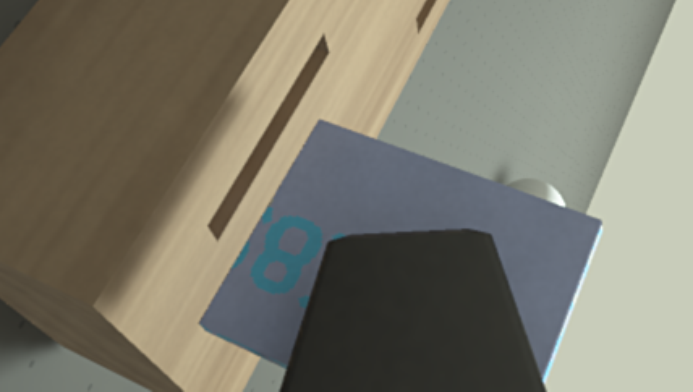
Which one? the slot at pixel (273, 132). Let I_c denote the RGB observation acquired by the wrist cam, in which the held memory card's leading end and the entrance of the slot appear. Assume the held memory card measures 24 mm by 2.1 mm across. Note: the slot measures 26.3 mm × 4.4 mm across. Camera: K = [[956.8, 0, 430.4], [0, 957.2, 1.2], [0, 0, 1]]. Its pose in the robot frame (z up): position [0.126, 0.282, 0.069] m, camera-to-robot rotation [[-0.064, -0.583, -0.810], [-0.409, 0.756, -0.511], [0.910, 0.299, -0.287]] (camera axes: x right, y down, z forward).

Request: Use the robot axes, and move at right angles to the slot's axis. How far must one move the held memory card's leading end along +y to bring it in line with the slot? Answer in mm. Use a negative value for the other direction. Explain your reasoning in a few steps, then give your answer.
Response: Move down in the image ≈ -8.7 mm, along [-0.32, 0.95, 0.00]
Move farther from the camera ≈ 8.0 mm, along [-0.95, -0.32, 0.00]
y: -8.7 × 0.95 + 8.0 × -0.32 = -10.8 mm
So: -10.8

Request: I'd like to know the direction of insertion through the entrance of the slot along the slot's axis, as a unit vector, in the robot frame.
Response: [0.00, 0.00, -1.00]

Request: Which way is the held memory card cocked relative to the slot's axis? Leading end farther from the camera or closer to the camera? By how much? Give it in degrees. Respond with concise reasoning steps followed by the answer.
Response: If it were straight, the held memory card would be seen about 69° from end-on
It's seen about 65° from end-on
Its tail end leans 69 - 65 = 4° closer to the camera, so its leading end points farther from the camera
So: farther, 4 degrees

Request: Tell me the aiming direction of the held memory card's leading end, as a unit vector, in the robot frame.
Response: [-0.07, -0.01, -1.00]

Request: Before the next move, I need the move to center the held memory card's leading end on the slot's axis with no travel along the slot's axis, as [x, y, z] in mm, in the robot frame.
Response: [-4.8, -10.8, 0.0]

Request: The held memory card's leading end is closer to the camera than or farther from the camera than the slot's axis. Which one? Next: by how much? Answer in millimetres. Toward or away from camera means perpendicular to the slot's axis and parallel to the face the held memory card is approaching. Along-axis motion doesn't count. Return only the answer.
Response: closer, 8.0 mm
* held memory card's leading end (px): (264, 218)
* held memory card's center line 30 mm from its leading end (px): (539, 331)
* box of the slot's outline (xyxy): [207, 32, 329, 241]
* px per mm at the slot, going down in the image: 8.9
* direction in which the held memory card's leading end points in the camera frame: [-0.90, -0.26, 0.35]
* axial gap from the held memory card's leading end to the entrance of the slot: 6.2 mm
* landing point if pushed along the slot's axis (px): (212, 196)
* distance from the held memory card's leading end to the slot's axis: 11.9 mm
